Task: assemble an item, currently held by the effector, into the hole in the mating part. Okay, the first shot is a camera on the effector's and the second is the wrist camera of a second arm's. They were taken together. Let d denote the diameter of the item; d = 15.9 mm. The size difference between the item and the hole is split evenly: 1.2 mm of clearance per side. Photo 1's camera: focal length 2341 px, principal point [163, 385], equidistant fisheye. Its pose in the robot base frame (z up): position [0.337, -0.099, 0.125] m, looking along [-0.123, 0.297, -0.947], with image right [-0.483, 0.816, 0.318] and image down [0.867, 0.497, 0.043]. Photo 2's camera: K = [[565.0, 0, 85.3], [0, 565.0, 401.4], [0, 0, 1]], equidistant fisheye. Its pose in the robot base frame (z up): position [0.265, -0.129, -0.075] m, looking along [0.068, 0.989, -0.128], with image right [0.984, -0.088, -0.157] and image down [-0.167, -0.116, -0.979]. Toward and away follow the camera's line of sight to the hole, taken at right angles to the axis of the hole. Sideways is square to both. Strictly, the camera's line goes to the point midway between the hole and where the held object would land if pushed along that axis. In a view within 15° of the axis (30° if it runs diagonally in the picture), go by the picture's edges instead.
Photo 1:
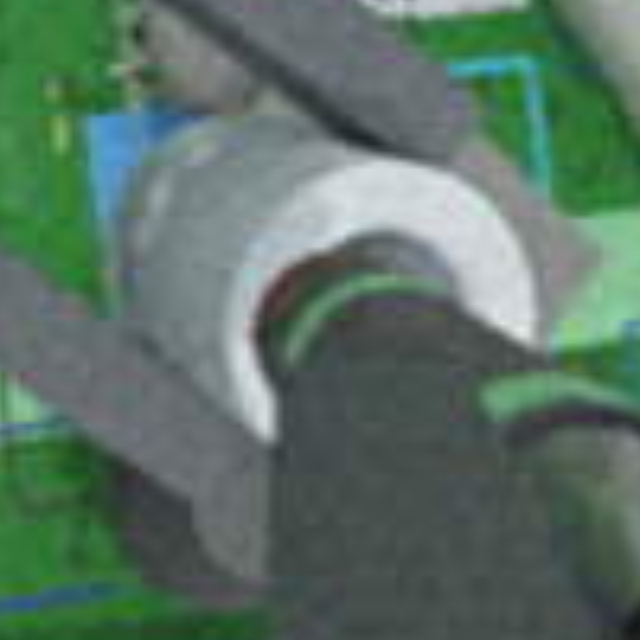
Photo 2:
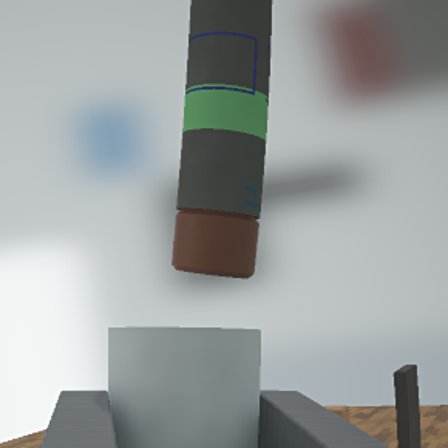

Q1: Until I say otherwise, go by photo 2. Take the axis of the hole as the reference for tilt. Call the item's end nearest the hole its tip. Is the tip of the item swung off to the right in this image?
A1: No.
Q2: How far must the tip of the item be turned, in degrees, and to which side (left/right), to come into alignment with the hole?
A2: 6 degrees, right
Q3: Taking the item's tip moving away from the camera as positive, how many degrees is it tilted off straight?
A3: 9°
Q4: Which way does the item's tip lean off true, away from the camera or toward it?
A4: Away
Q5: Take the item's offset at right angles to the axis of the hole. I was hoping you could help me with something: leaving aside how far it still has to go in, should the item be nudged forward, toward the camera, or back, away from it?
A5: back
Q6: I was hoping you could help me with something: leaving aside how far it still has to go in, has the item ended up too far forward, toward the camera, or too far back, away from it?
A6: forward
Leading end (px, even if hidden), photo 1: [337, 335]
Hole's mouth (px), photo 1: [383, 324]
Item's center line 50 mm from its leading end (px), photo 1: [434, 422]
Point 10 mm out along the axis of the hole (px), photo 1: [419, 341]
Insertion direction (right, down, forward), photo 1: [-0.24, -0.18, 0.95]
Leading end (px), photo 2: [212, 273]
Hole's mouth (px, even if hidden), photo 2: [184, 328]
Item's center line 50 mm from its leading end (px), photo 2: [230, 25]
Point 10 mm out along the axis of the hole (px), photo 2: [184, 278]
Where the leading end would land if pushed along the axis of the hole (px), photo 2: [212, 328]
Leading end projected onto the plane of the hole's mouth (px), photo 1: [303, 317]
